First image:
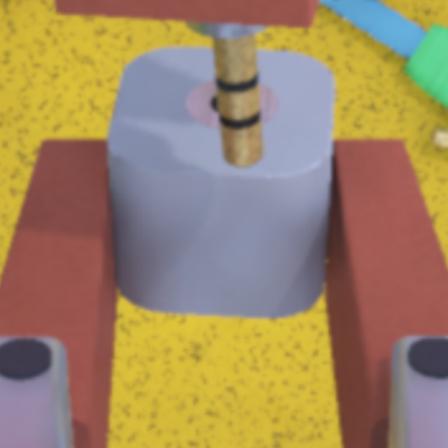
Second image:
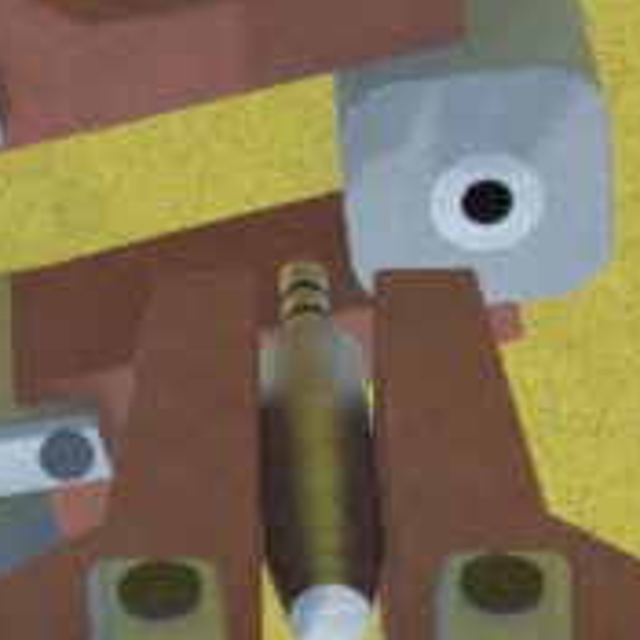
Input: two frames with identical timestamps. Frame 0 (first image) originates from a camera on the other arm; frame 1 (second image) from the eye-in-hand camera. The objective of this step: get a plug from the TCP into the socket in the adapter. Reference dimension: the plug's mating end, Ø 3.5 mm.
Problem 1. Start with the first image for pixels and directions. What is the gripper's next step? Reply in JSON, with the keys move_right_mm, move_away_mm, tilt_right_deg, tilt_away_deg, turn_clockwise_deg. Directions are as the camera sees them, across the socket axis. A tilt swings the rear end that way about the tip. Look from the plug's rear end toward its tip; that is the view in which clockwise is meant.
{"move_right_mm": -1.0, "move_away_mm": 14.6, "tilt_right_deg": 4, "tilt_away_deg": -2, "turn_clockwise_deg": 0}
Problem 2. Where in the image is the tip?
[243, 159]
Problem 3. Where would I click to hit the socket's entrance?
[232, 103]
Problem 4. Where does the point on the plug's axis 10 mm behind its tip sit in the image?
[235, 57]
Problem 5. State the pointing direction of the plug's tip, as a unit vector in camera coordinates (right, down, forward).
[0.08, 0.81, 0.59]
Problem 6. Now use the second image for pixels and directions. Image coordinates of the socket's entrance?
[487, 202]
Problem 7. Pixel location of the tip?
[302, 275]
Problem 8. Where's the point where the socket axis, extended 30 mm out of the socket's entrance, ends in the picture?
[522, 437]
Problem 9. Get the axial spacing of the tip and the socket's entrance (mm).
4
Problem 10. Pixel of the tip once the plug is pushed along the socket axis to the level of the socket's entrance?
[302, 245]
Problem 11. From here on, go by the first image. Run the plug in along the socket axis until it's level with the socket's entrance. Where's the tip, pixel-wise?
[243, 199]
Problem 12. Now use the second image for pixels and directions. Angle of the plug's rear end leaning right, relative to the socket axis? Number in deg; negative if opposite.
2
